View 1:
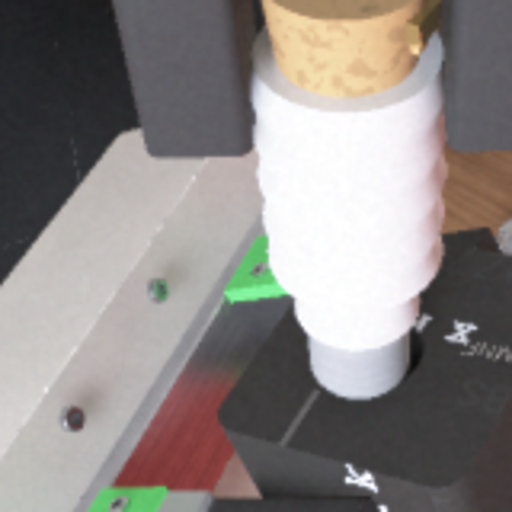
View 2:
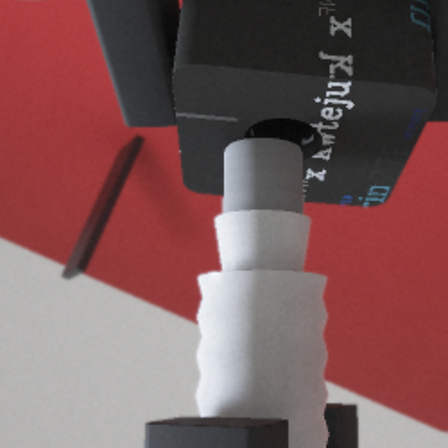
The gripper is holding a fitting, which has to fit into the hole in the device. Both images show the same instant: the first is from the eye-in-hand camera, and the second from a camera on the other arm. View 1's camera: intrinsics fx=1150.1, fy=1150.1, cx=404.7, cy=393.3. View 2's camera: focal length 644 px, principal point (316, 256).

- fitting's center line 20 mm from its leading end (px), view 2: (263, 249)
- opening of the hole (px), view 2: (283, 141)
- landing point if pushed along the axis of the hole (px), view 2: (264, 139)
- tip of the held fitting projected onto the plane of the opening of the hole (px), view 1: (364, 372)
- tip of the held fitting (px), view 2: (263, 150)
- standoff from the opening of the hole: 2.6 mm
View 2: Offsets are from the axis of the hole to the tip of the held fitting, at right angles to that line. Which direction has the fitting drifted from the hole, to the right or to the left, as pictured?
It has drifted to the left.
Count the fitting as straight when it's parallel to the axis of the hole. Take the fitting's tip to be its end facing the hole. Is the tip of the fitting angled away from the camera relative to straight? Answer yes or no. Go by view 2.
no
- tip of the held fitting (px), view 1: (360, 361)
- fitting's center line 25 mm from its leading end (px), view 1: (355, 250)
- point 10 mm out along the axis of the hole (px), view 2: (281, 184)
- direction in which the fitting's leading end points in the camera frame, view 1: [-0.01, 0.61, 0.80]
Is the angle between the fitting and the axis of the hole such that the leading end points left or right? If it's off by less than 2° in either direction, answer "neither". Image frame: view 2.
left
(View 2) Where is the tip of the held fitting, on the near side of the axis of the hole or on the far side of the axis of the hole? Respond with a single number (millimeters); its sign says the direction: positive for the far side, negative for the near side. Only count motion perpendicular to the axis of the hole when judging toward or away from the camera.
-0.3
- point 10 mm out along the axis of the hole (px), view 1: (359, 312)
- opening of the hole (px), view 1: (376, 355)
